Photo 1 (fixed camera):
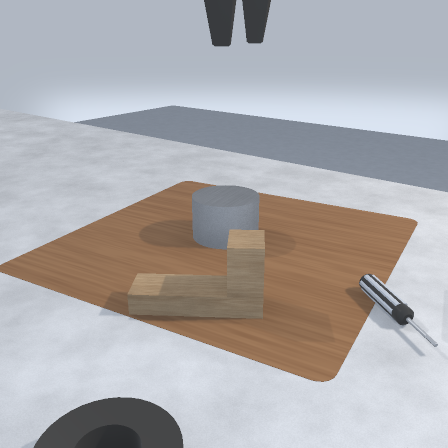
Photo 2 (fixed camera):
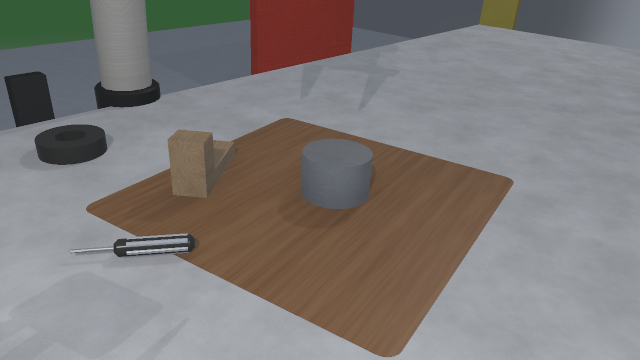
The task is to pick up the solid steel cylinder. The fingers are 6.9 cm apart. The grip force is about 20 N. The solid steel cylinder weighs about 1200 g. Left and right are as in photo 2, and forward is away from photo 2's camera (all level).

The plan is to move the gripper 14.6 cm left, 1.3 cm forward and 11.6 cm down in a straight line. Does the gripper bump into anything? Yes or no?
No
